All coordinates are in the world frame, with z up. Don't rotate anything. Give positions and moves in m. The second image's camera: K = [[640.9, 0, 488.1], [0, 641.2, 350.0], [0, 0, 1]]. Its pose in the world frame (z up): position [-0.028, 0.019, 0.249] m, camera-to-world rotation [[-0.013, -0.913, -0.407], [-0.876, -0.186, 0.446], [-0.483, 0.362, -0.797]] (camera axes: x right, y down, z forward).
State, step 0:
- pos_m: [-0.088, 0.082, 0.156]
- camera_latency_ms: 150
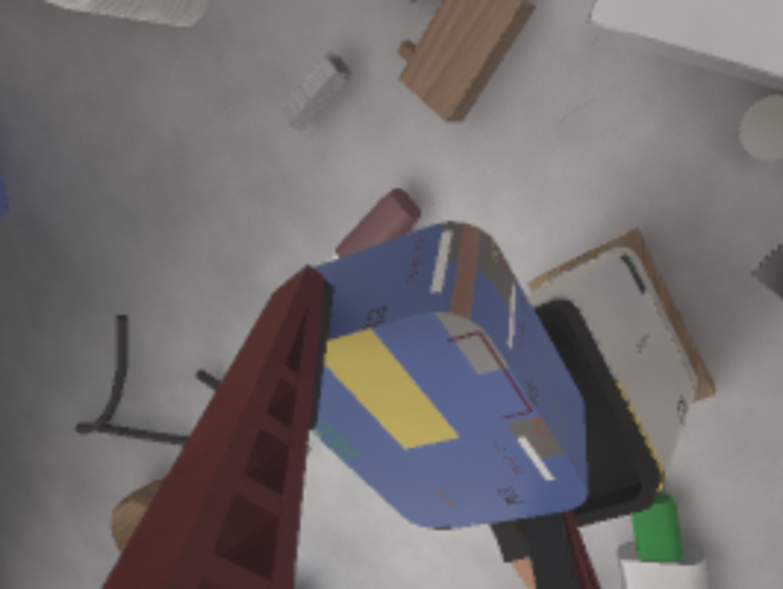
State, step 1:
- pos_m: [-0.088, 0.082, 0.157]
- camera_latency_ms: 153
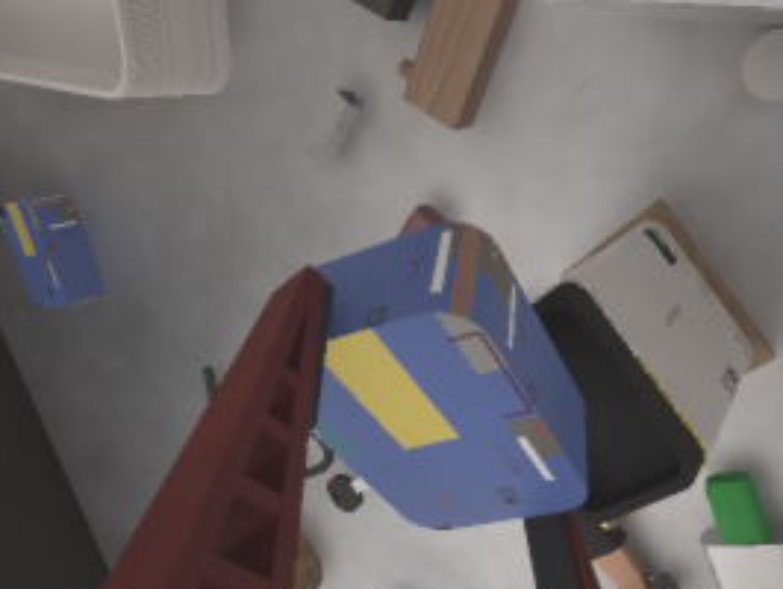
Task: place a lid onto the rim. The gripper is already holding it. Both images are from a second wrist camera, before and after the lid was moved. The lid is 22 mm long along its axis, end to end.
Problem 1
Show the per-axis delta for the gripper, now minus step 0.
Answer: [0.000, 0.000, 0.001]
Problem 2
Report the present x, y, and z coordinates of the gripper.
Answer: [-0.088, 0.082, 0.157]
